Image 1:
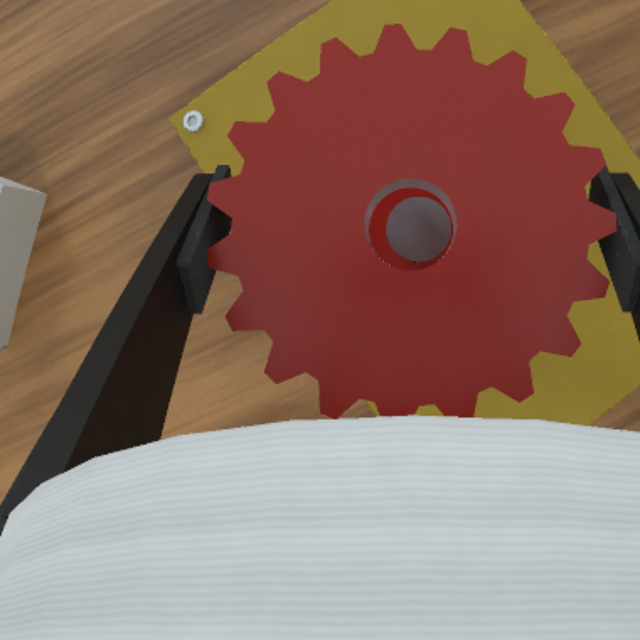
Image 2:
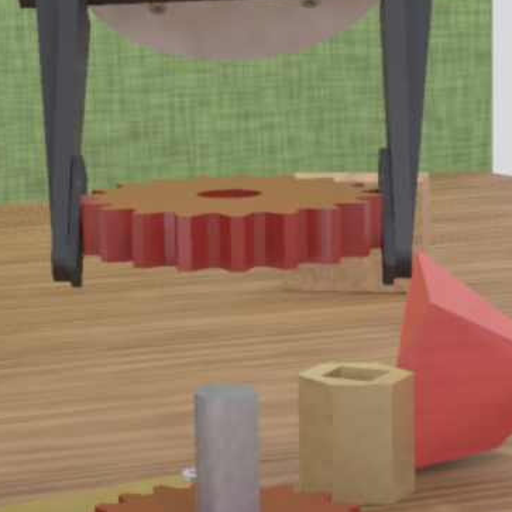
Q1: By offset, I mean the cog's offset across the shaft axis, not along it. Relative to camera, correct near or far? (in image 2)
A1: Near

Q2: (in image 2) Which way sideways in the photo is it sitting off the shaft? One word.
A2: right

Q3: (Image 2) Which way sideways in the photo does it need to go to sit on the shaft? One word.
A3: left

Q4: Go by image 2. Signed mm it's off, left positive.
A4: -1.5 mm
